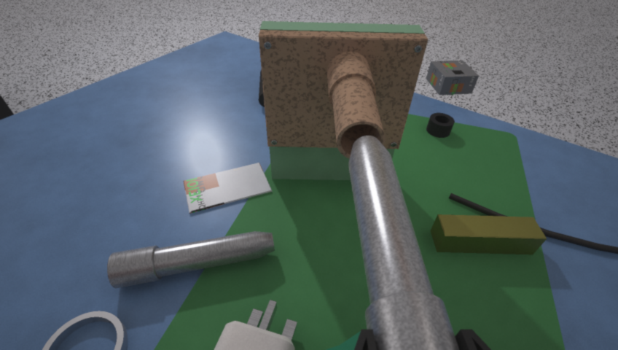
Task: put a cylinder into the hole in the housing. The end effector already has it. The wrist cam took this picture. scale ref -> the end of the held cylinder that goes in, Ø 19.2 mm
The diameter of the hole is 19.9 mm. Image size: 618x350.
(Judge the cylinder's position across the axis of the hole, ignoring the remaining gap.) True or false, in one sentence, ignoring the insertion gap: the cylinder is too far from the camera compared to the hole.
False, it is not too far from the camera.
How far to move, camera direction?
3.3 mm away from the camera.
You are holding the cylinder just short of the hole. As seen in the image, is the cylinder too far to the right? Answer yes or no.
Yes
